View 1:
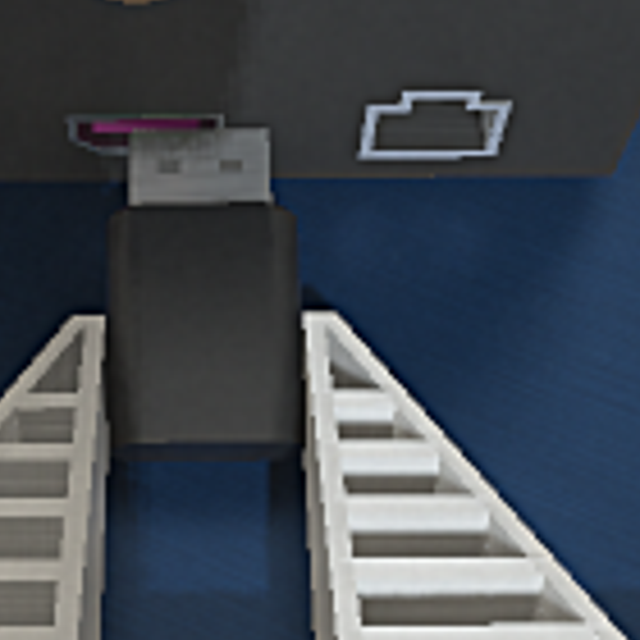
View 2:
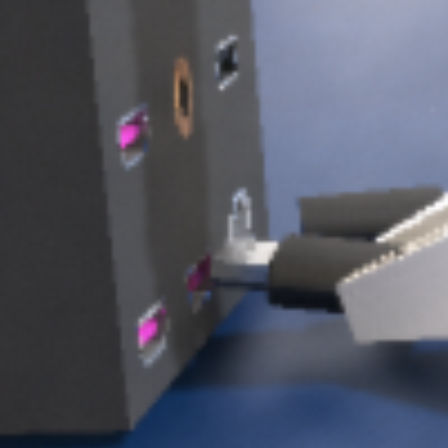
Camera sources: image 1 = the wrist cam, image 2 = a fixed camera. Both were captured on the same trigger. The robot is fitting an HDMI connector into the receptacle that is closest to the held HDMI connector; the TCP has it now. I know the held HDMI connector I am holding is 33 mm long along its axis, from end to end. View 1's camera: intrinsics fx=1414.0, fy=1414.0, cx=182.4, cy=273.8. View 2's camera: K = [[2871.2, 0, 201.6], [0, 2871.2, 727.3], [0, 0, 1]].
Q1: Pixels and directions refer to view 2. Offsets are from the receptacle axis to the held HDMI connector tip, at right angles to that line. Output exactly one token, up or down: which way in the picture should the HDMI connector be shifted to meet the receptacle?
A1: down
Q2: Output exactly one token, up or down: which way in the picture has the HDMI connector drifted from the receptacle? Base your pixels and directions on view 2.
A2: up
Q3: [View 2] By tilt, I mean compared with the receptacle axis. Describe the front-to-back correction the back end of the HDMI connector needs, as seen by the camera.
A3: Leaning toward the camera
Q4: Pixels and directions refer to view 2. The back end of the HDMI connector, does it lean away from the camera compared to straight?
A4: Yes
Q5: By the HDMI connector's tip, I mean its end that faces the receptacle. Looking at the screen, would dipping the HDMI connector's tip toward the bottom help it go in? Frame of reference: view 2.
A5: Yes
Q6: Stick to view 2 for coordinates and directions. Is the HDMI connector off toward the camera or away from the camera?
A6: away from the camera
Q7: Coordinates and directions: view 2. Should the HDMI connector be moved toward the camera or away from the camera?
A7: toward the camera
